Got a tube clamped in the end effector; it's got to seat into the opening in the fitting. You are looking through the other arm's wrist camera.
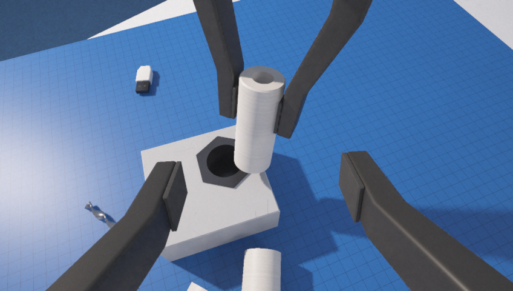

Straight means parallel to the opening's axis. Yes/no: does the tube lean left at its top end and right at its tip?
no
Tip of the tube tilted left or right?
Left
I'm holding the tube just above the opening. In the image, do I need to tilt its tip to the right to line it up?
Yes
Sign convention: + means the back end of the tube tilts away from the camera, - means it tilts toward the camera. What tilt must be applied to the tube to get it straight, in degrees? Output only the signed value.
-13.3
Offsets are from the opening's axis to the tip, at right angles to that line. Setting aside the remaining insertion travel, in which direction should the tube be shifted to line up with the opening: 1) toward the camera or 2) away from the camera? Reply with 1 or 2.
2
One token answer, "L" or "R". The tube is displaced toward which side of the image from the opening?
R
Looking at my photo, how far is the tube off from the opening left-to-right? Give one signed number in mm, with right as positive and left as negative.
+19 mm
